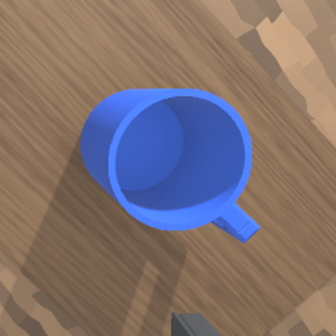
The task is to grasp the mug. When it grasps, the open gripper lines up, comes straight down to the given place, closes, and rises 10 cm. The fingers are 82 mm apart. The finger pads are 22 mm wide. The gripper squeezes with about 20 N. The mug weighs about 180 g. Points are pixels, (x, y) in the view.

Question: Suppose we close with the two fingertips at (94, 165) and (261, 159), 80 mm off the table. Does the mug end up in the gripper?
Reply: Yes
